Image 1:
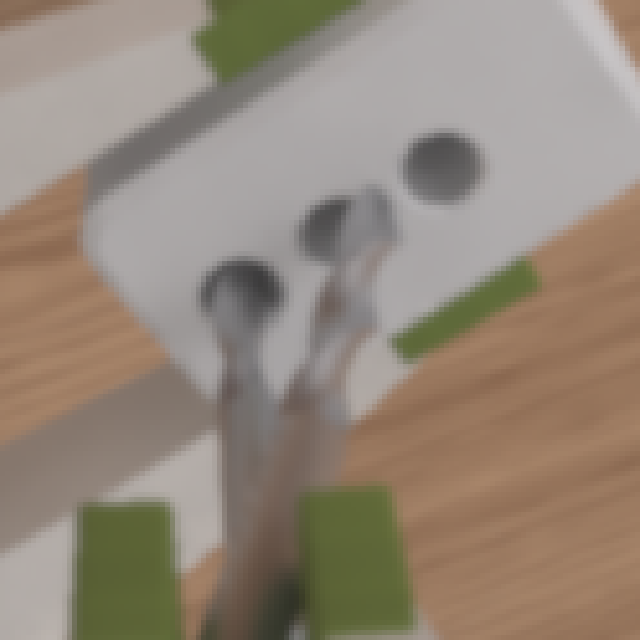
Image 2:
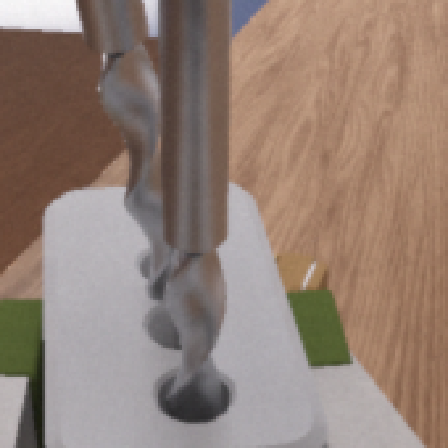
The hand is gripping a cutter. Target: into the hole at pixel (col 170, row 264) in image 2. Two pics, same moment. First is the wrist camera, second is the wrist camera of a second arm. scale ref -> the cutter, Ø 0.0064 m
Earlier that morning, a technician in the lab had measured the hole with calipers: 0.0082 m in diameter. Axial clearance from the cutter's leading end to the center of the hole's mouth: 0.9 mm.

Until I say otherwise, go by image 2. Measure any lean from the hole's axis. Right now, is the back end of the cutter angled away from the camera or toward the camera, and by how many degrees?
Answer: Toward the camera, 12.2 degrees
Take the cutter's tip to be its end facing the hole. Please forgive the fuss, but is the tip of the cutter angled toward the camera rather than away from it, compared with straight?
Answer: No
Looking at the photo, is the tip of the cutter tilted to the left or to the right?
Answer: To the right.
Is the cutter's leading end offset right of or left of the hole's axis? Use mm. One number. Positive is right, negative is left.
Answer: +0.1
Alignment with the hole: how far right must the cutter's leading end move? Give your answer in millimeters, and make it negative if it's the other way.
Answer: -0.1
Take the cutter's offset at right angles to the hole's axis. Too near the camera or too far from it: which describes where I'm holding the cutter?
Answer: Too near the camera.
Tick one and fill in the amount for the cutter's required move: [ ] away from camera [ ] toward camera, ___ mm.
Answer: Away from camera, 7.1 mm
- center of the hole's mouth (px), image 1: (442, 172)
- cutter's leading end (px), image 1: (380, 210)
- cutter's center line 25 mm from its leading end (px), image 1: (339, 342)
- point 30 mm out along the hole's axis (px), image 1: (489, 333)
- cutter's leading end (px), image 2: (172, 293)
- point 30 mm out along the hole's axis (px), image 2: (167, 58)
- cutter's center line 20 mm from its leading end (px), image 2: (148, 182)
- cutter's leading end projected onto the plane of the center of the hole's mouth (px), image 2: (172, 298)
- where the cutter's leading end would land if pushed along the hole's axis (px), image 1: (379, 206)
